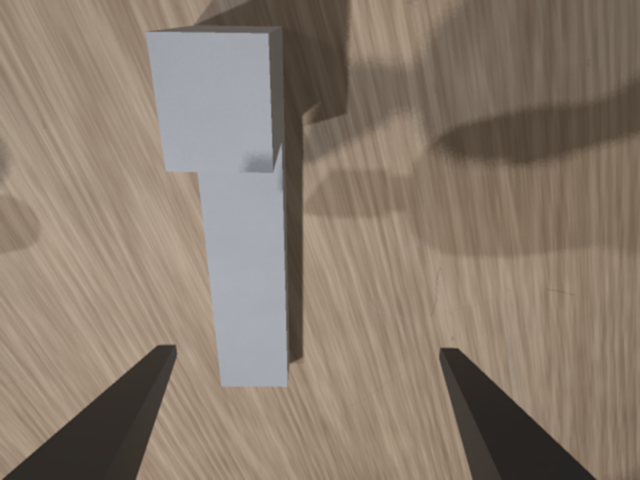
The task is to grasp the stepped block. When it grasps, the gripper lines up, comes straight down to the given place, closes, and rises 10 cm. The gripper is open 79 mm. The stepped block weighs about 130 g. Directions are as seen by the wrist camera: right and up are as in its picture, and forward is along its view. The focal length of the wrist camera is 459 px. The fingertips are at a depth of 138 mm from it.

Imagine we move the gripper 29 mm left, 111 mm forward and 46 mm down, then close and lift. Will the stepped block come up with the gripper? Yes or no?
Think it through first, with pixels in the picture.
Open fingertips: (186, 385) and (332, 387)
Their height above the table: 8 mm
Way in: clear.
Between the pads: nothing. They close 7 mm to the side of it.
Answer: No

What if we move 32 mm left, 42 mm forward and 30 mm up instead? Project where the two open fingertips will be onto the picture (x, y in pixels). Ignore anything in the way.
(128, 245) and (329, 248)

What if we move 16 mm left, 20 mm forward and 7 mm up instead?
(148, 315) and (377, 318)
